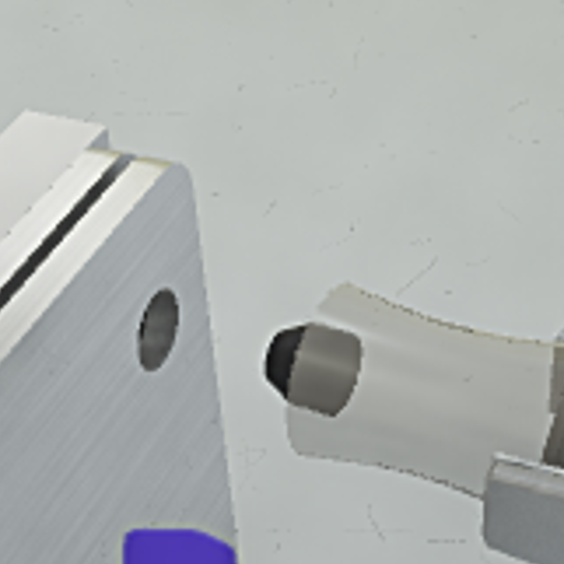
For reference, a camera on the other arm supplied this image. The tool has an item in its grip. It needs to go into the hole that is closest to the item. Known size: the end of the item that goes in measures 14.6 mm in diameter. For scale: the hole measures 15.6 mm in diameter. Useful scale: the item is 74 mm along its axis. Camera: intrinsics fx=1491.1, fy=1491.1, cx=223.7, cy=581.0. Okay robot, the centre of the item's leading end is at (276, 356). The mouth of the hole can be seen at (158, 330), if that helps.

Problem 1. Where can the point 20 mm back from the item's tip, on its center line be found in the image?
(381, 385)

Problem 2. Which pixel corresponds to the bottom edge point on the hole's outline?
(148, 372)

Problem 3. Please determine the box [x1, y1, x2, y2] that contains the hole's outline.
[137, 288, 178, 372]

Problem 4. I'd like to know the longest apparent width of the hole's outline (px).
86

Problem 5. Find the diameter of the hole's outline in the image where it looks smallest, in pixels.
37

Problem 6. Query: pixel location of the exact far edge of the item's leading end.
(287, 359)

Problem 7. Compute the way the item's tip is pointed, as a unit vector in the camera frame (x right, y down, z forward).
[-0.87, -0.31, 0.39]

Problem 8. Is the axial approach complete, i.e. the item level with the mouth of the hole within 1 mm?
no

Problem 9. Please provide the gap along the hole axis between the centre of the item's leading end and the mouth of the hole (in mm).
25.9

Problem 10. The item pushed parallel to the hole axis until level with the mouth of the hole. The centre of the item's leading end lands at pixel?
(146, 324)

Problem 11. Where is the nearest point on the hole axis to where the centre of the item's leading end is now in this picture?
(286, 361)

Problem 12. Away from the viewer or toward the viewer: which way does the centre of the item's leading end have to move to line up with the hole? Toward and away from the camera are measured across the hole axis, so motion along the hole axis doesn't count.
away

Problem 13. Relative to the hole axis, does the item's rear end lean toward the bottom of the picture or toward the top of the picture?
down

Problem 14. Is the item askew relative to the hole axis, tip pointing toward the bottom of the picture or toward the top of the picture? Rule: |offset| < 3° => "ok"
ok
